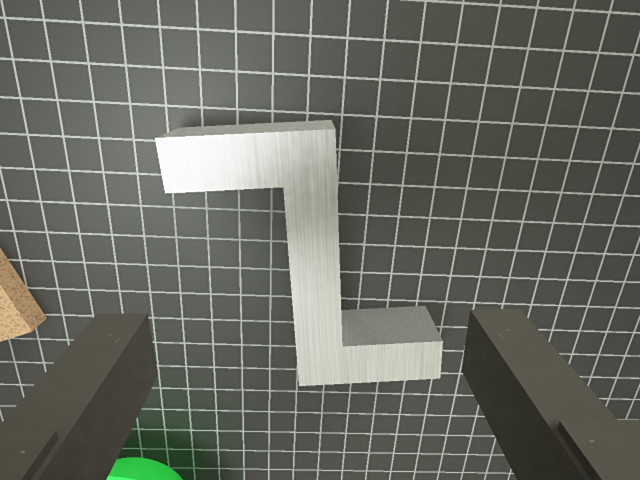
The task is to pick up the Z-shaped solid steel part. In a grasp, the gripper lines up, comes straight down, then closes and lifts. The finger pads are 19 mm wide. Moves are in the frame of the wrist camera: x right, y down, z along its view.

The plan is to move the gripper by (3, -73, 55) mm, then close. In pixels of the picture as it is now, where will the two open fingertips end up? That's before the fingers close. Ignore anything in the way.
(217, 118) and (423, 118)

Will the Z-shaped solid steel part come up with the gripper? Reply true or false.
false
